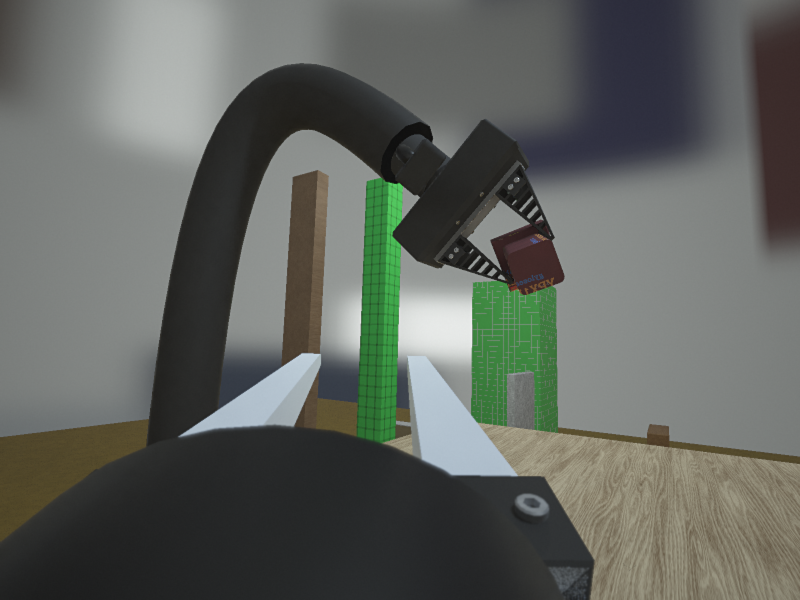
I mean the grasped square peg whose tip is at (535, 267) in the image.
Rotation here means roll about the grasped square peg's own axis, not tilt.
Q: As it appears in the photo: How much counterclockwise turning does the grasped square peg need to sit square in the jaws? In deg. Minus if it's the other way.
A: 28
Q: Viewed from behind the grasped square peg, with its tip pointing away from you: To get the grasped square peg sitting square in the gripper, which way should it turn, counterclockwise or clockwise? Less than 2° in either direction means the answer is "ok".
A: clockwise
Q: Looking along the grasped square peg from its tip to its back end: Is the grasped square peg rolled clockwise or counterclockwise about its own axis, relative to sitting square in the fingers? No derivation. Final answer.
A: clockwise
